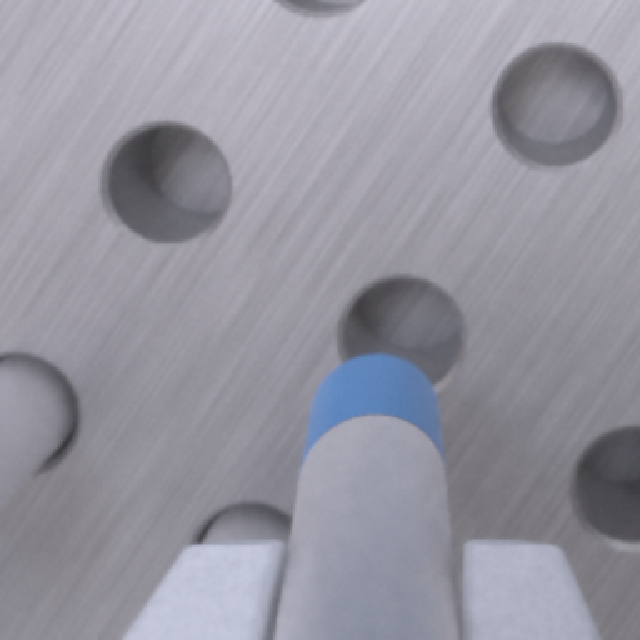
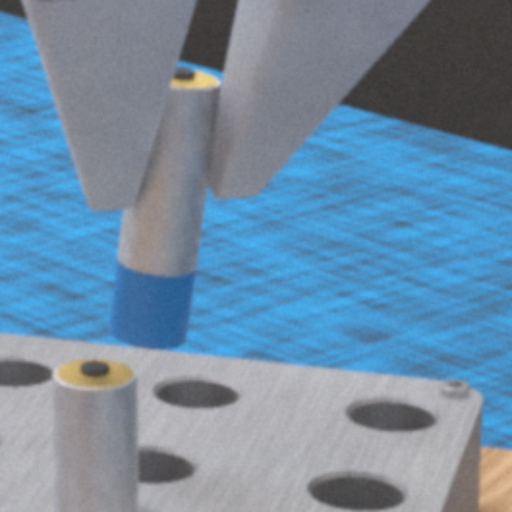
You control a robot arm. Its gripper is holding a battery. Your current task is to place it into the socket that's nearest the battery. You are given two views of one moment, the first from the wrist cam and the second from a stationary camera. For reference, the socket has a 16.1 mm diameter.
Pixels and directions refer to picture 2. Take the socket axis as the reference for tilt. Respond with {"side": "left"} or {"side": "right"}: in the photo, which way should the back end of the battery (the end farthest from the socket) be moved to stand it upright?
{"side": "left"}

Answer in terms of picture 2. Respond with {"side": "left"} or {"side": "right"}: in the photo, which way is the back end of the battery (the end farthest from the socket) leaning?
{"side": "right"}

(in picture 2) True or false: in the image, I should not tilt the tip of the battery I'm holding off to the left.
True

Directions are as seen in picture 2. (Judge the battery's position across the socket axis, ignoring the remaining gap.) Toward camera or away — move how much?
0.7 mm toward the camera.

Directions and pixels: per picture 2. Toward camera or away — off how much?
0.7 mm away from the camera.
